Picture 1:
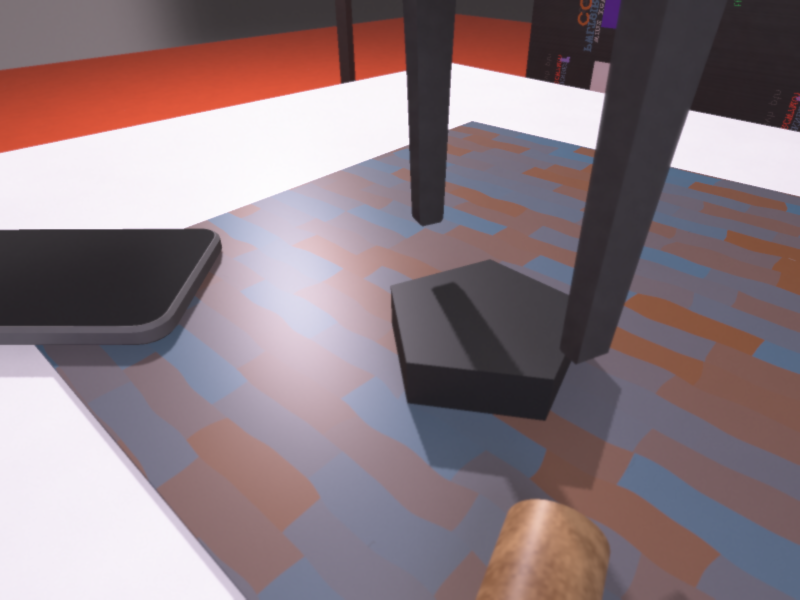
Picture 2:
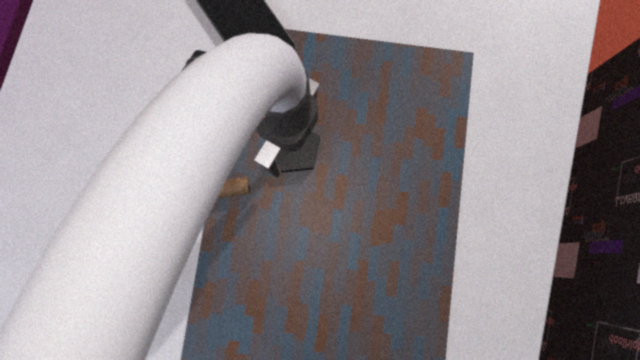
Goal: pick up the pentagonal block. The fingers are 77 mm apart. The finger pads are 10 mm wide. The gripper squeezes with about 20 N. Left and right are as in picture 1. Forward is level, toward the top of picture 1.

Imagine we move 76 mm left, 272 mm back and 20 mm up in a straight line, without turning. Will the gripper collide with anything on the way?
No.
